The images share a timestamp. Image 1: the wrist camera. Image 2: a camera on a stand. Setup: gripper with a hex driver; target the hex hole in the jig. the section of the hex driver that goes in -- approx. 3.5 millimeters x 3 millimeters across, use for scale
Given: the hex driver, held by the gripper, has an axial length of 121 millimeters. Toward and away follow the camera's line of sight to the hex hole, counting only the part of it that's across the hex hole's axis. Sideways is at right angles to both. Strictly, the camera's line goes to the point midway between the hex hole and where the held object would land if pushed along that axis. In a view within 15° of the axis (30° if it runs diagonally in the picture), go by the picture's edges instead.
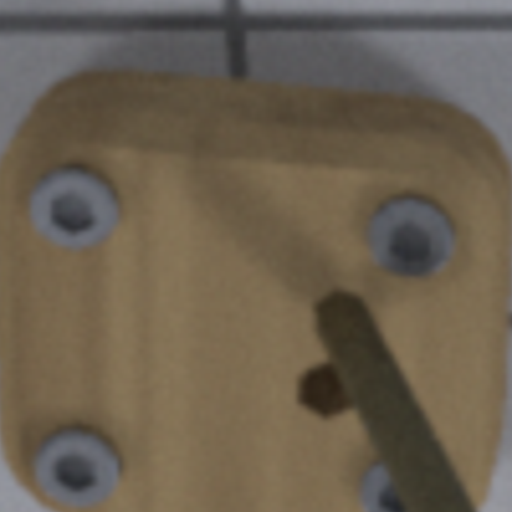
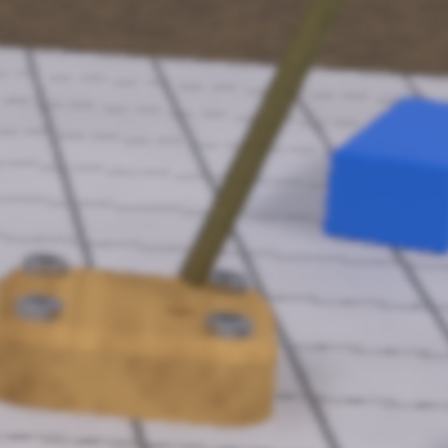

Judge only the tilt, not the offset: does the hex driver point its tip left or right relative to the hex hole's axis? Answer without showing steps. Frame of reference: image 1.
Left

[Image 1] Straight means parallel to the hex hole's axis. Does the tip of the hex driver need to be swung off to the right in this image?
Yes.

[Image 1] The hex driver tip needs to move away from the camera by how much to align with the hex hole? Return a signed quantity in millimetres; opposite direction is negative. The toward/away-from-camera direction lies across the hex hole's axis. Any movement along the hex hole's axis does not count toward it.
6.2

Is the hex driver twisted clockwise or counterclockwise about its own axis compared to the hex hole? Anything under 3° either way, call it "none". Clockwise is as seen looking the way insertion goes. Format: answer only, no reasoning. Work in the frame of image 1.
Counterclockwise

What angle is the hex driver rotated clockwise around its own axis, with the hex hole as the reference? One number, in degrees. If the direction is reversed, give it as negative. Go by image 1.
-8
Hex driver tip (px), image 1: (338, 312)
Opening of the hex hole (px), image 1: (326, 390)
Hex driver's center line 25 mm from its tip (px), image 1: (436, 502)
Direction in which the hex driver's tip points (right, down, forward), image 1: [-0.38, -0.46, 0.81]
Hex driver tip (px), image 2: (189, 283)
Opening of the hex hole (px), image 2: (181, 311)
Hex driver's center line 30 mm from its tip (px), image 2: (307, 41)
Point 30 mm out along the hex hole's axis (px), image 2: (205, 40)
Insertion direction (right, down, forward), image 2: [-0.08, 0.99, 0.13]
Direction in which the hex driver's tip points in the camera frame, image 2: [-0.41, 0.90, 0.15]
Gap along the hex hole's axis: 1.6 mm
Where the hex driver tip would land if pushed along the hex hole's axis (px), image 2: (188, 297)
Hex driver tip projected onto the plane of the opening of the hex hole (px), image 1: (342, 301)

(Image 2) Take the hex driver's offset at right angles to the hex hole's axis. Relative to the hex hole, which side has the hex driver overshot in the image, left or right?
Right
